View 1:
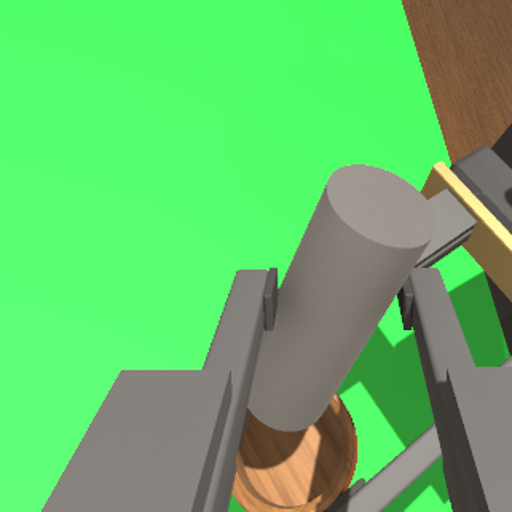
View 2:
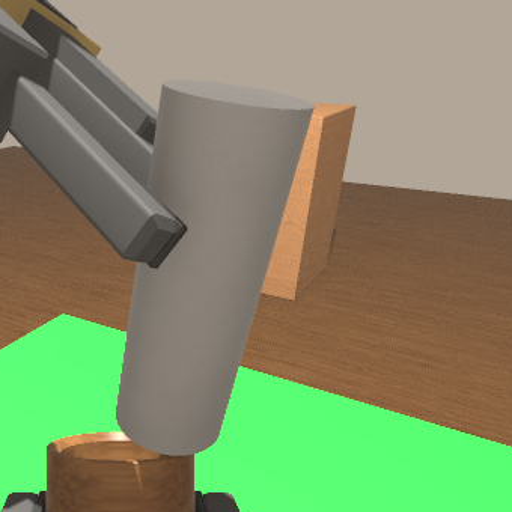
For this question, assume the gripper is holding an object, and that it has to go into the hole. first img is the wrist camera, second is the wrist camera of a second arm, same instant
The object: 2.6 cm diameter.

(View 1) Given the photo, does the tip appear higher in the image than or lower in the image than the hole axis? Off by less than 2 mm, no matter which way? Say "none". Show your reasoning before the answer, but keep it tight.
Tip at (284, 385), hole at (287, 442)
Gap along the axis ≈ 8.1 mm
Pushed straight in, it lands at (287, 389)
Its miss has a component of 53.2 px toward the top of the picture
Scale that way ≈ 3.84 px/mm
Offset = 53.2 / 3.84 = 13.9 mm
Final answer: higher
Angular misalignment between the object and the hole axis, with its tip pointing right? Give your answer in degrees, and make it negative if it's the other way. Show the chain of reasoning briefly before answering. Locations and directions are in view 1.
Tip at (284, 385)
50 mm back along its center line: (346, 270)
If it were straight, that would be at (265, 350)
The difference has a component of 77.1 px right
At about 4.45 px/mm, that's 77.1 / 4.45 = 17.3 mm
Its back end leans asin(17.3 / 50) = 20° that way, so its tip points left
Final answer: -20
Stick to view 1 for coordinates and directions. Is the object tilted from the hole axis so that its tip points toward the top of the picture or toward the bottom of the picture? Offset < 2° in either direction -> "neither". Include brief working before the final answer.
Tip at (284, 385)
50 mm back along its center line: (346, 270)
If it were straight, that would be at (265, 350)
The difference has a component of 88.9 px toward the top of the picture
At about 4.51 px/mm, that's 88.9 / 4.51 = 19.7 mm
Its back end leans asin(19.7 / 50) = 23° that way, so its tip points toward the bottom of the picture
Final answer: down
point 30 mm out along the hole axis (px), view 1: (277, 435)
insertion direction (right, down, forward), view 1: [0.01, 0.53, 0.85]
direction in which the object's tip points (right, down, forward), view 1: [-0.34, 0.79, 0.52]
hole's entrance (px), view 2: (120, 444)
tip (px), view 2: (167, 418)
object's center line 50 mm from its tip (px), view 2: (210, 220)
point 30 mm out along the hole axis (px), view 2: (120, 328)
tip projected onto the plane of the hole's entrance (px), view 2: (167, 450)
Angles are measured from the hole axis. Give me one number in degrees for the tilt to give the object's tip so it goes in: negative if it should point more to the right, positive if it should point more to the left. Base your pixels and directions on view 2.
-8°
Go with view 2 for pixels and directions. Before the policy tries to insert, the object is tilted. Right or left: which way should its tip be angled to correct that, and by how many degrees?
Right, 8 degrees
